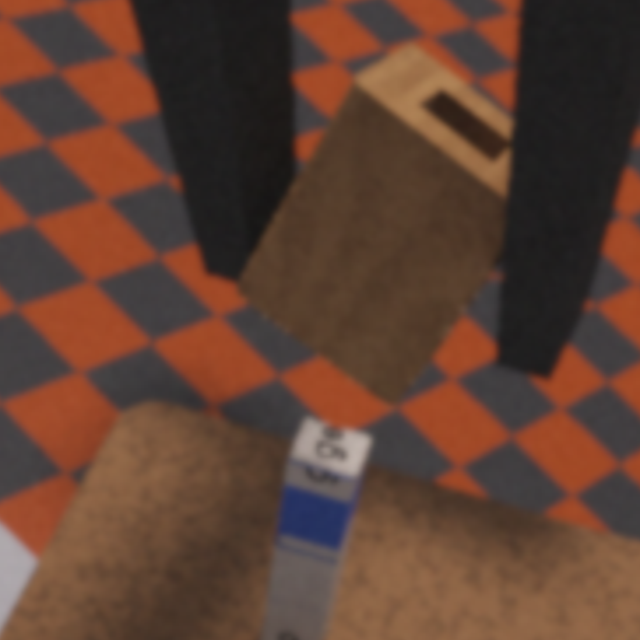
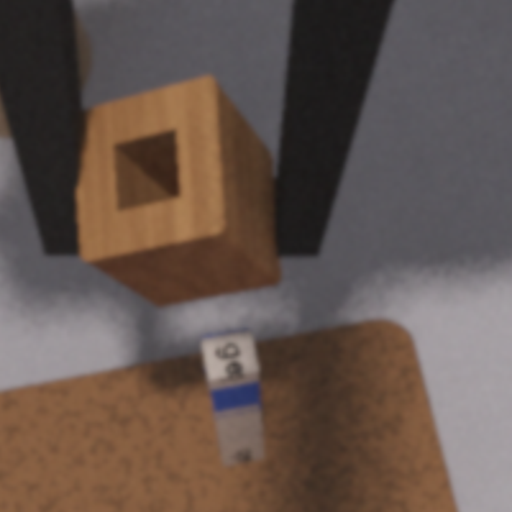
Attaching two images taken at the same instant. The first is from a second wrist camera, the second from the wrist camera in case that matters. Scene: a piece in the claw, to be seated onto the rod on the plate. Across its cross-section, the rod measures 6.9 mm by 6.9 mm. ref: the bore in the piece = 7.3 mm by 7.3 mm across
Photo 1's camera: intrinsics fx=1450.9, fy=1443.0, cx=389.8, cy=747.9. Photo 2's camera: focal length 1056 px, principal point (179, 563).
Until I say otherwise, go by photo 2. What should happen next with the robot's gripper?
Tilt the piece's rear end 18° to the right and 14° away from the viewer, pivoting on its leading end. Turn it 9° anticlockwise, as seen from its rear end. Move the piece 6 mm toward the viewer. Then slide it straight on.
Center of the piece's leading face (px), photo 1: (342, 321)
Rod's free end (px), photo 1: (329, 449)
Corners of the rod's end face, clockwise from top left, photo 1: (306, 418), (370, 437), (354, 480), (288, 461)
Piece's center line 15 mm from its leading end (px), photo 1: (433, 178)
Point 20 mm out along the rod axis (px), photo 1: (359, 284)
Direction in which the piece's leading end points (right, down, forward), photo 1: [-0.52, 0.60, 0.61]
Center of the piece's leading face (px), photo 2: (213, 231)
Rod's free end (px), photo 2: (229, 353)
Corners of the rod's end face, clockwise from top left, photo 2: (201, 336), (249, 327), (258, 370), (209, 379)
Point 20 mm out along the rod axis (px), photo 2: (220, 271)
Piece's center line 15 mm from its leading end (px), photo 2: (165, 187)
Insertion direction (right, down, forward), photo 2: [0.10, 0.30, 0.95]
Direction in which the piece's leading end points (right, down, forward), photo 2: [0.38, 0.03, 0.92]
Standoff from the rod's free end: 20 mm
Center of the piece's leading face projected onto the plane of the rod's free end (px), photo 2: (223, 317)
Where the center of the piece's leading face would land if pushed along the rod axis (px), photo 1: (313, 485)

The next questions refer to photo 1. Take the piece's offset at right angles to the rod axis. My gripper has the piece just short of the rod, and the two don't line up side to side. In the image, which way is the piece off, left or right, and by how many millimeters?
Left, 1 mm

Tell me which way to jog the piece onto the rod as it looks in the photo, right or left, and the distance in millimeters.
Right, 1 millimeter
